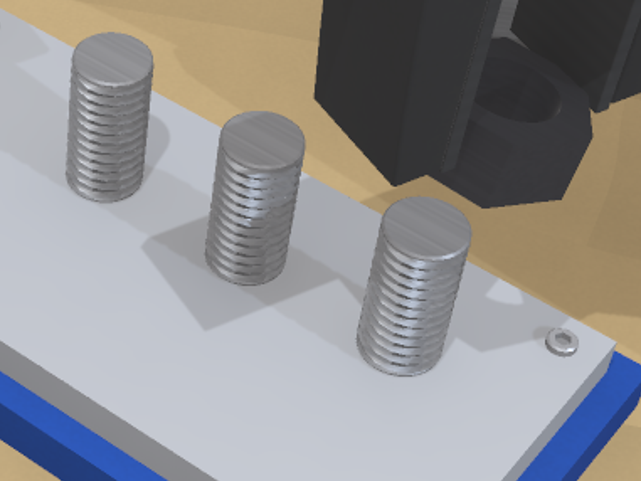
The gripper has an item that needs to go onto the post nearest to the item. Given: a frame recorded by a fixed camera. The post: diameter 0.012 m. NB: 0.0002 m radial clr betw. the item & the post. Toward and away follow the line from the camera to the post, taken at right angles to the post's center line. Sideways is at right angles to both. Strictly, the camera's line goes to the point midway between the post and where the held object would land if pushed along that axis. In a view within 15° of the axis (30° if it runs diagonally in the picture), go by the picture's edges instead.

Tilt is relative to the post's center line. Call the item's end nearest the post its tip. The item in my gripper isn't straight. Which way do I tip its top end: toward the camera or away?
Toward the camera.
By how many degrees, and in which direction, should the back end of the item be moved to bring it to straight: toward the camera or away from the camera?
7.9°, toward the camera
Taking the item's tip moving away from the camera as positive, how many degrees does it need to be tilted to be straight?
7.9°
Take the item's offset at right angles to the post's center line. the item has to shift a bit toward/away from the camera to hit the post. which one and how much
away, 4.1 mm
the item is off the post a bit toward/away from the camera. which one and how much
toward, 4.1 mm
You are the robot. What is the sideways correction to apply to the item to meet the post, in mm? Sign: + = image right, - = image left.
-4.2 mm
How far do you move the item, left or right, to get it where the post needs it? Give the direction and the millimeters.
4.2 mm left
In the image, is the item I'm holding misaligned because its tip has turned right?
No
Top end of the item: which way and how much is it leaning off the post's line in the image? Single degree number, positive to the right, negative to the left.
8.2°
